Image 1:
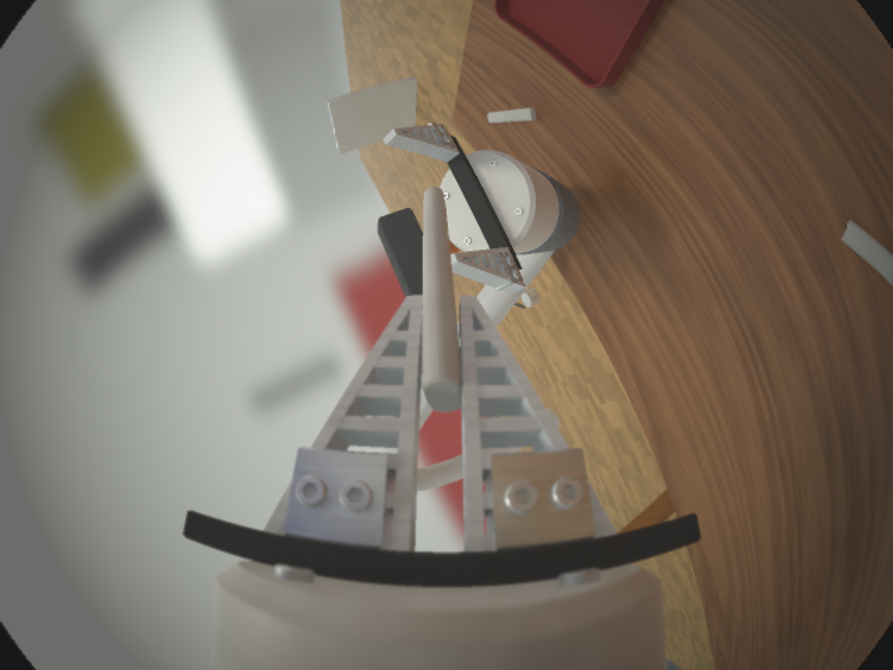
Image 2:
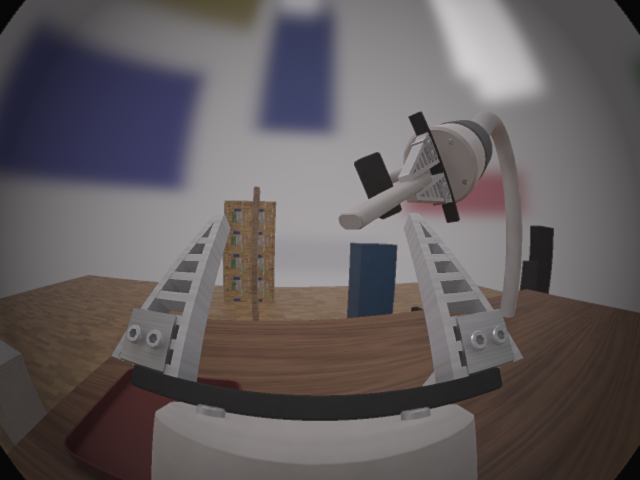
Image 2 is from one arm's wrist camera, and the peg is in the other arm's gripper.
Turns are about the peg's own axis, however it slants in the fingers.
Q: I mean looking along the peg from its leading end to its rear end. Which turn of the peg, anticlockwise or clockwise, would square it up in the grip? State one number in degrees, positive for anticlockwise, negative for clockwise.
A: 8
